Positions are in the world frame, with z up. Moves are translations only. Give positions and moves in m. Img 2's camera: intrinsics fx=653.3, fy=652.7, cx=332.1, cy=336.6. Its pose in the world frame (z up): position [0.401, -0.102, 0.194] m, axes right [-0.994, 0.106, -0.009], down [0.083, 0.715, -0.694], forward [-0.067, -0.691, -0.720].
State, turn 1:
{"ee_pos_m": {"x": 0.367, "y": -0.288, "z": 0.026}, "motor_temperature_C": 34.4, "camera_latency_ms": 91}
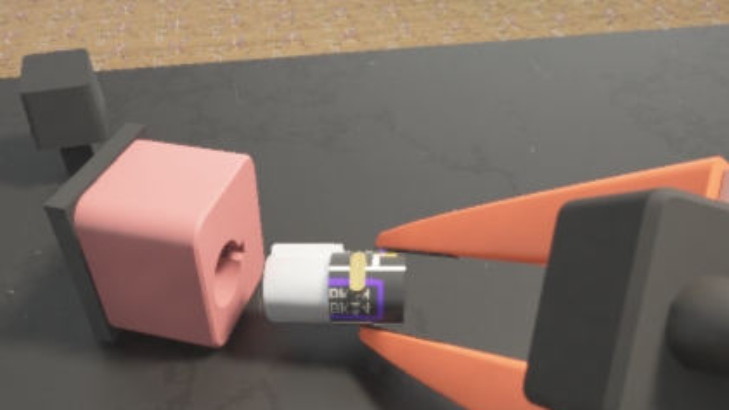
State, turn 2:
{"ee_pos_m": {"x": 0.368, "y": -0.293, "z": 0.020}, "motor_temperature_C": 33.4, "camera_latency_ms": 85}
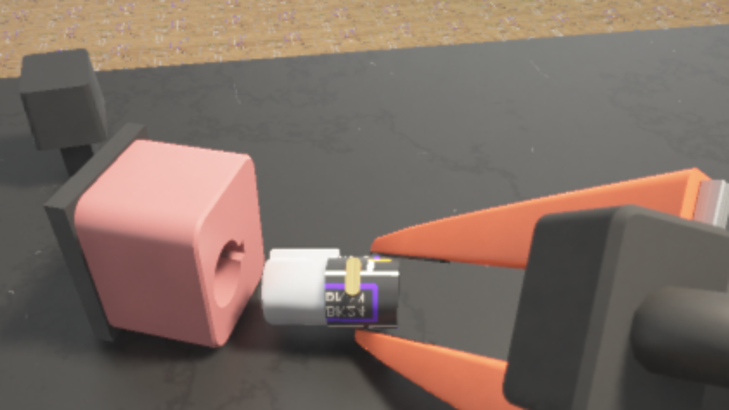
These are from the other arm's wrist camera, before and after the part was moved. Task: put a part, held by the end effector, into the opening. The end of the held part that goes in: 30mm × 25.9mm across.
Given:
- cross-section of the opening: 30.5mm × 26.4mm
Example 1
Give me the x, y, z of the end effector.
{"x": 0.368, "y": -0.293, "z": 0.020}
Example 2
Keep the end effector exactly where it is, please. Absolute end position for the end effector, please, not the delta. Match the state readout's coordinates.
{"x": 0.368, "y": -0.293, "z": 0.020}
